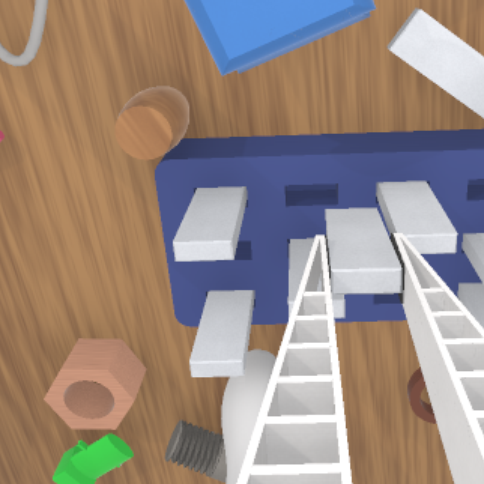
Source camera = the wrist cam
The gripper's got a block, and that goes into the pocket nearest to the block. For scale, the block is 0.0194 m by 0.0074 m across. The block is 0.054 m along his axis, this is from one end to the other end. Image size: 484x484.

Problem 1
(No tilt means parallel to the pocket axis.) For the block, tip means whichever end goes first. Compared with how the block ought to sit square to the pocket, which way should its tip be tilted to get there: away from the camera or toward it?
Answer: Toward it

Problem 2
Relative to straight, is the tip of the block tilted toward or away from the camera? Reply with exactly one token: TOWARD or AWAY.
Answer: AWAY

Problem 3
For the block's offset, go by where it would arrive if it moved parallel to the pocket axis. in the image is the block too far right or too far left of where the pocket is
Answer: too far right

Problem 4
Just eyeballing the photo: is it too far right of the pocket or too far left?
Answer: It's too far right.

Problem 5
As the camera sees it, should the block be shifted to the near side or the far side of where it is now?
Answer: the near side
